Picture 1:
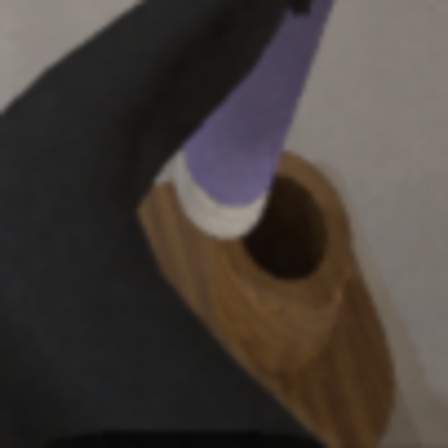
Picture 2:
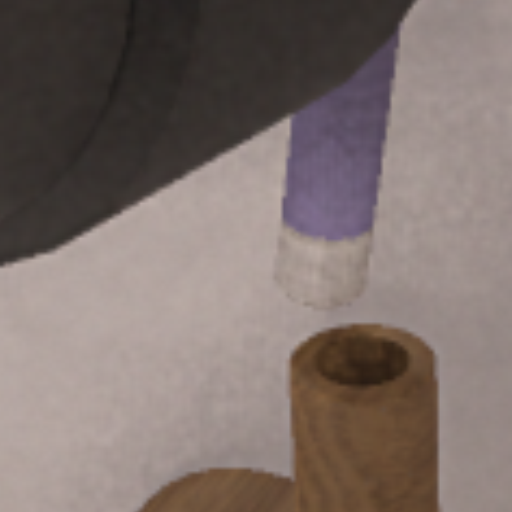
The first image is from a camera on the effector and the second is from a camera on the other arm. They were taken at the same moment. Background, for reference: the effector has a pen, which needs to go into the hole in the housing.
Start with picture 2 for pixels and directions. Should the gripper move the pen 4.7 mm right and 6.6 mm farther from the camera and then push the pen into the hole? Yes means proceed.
No. That move goes the wrong way. Tilt the pen's tail end 8 degrees left, pivoting on its leading end. Move the pen 4.7 mm right and 6.6 mm closer to the camera. Then guide it straight in.
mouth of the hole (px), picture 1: (281,225)
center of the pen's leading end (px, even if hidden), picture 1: (218,188)
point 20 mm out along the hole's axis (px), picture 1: (289,172)
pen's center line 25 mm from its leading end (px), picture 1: (244,95)
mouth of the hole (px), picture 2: (361,360)
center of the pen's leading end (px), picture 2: (318,288)
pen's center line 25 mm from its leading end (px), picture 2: (341,105)
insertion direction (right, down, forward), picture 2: [0.17, 0.84, 0.51]
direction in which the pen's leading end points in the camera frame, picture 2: [0.04, 0.83, 0.56]
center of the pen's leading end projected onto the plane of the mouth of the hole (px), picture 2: (320,333)
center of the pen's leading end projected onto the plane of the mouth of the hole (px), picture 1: (217,204)
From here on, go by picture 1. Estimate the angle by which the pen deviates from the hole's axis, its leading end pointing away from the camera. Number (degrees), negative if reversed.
-6
